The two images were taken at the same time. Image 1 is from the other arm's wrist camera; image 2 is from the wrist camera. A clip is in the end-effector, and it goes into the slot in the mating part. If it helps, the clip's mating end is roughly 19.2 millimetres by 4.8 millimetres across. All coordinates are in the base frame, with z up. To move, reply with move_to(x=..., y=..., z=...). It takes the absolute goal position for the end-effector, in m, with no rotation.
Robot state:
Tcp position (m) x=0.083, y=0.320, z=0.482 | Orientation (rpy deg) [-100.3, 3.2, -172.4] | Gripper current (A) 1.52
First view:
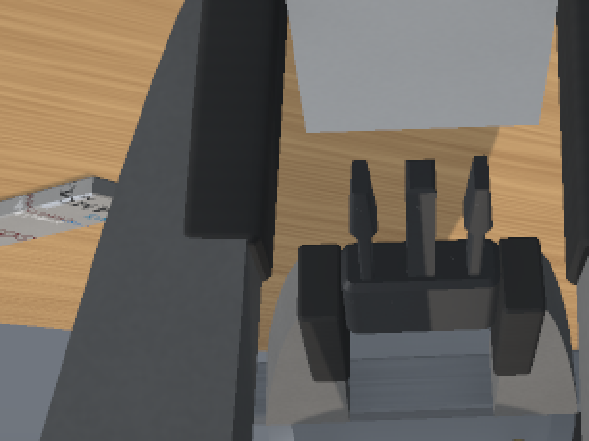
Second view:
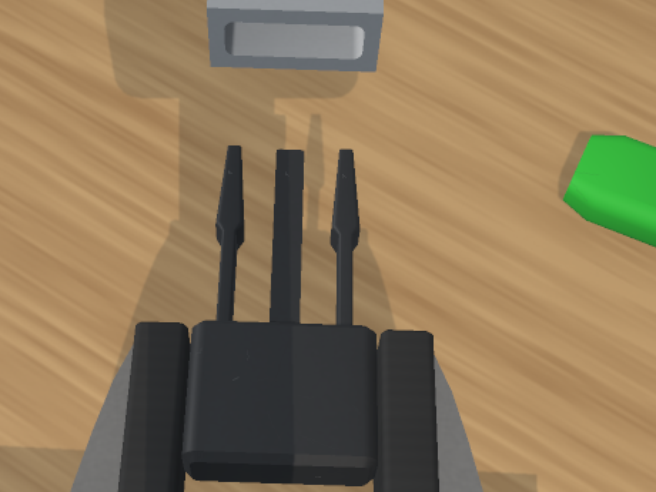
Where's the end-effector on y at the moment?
0.320
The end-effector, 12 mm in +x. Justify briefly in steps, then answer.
Now at x=0.083, y=0.320, z=0.482
Move by x=0.012, y=0.000, z=0.000
x: 0.083 + 0.012 = 0.095
y: 0.320 + 0.000 = 0.320
z: 0.482 + 0.000 = 0.482
So: move_to(x=0.095, y=0.320, z=0.482)
